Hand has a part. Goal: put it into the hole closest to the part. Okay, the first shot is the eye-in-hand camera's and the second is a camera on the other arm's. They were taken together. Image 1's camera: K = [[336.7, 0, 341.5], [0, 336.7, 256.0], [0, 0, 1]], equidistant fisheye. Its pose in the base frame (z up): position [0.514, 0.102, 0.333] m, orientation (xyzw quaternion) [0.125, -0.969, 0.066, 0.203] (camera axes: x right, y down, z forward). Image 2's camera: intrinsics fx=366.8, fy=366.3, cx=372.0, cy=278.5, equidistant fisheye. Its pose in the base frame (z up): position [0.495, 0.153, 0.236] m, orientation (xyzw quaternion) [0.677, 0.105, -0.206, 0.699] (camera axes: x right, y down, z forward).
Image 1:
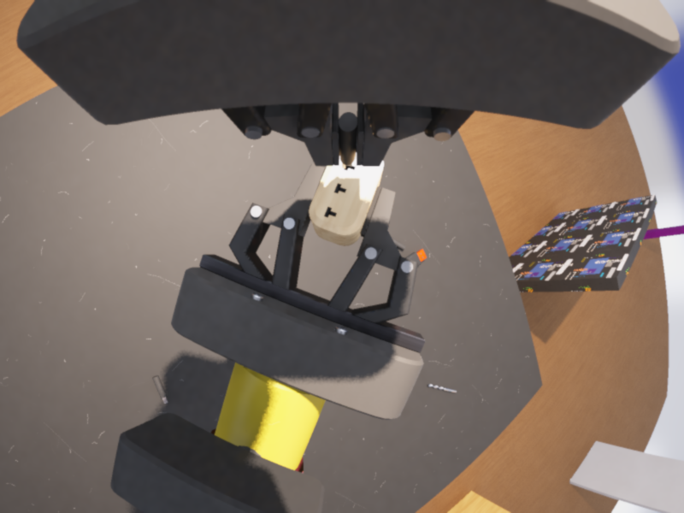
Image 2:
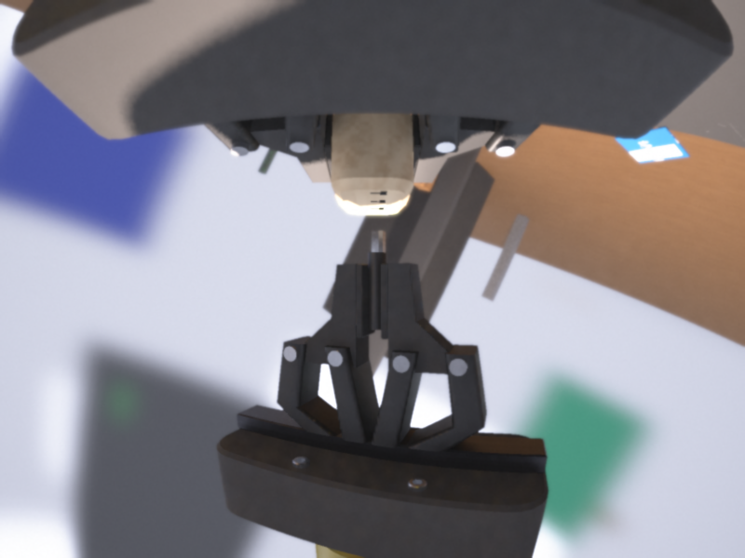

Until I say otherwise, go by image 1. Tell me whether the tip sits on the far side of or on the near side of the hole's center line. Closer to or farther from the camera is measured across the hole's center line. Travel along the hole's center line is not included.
Near side

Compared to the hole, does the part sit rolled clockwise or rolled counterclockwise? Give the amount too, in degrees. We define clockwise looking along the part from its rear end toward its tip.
Hard to tell from this view: probably between 6.0 degrees counterclockwise and 35.0 degrees counterclockwise. I'd look again from closer, or from another side.

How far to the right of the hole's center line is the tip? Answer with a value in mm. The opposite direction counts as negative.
-1.0

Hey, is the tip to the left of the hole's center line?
Yes

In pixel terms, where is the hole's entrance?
[350, 166]

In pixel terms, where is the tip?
[347, 164]

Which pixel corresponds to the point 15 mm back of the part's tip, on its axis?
[347, 144]

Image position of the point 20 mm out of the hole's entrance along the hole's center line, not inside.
[350, 140]

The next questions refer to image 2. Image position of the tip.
[378, 231]

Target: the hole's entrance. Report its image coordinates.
[377, 208]

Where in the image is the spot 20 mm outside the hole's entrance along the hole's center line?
[377, 275]

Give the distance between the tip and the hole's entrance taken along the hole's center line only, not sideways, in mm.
7.2

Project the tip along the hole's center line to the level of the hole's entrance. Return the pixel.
[378, 206]

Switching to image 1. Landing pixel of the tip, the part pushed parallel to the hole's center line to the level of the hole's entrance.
[347, 172]

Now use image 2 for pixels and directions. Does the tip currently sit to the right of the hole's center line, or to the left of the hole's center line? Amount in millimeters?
0.1 mm right
